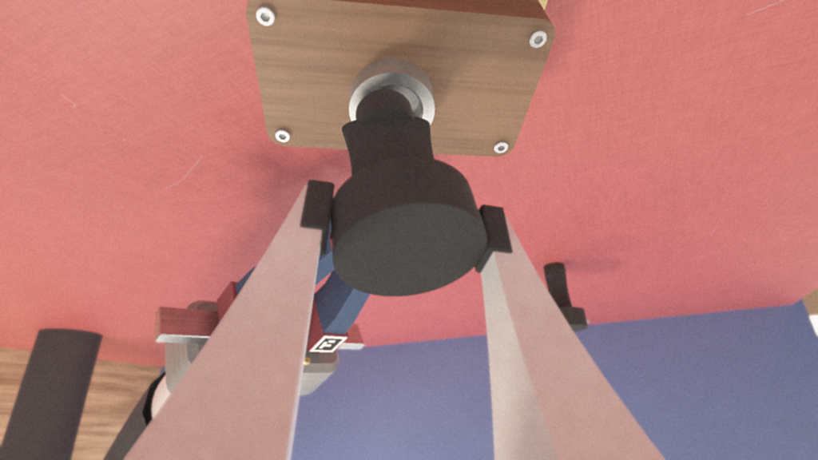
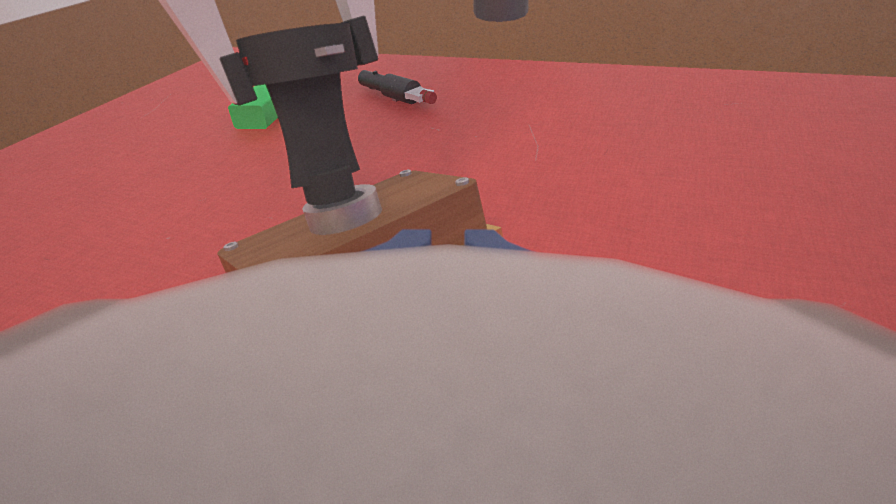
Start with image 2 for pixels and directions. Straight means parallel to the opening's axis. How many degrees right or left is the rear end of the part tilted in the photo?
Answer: 5.6° right.
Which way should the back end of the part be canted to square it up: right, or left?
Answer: It should be canted left.
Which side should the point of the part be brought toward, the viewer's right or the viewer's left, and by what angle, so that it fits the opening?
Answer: The viewer's right, 5.6°
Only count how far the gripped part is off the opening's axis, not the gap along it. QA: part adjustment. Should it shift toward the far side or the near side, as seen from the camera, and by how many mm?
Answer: Far side, 0.8 mm
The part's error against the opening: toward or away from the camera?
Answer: Toward
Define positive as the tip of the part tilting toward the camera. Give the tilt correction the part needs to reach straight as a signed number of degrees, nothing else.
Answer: -1.9
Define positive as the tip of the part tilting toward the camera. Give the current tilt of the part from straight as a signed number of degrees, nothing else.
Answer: 1.9
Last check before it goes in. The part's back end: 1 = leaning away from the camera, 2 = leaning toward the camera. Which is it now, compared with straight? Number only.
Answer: 1
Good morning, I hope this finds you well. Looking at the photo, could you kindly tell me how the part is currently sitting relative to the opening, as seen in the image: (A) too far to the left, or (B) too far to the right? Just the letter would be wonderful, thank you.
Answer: A
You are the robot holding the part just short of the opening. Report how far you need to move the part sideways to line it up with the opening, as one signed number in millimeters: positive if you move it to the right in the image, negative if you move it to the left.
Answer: +2.6 mm
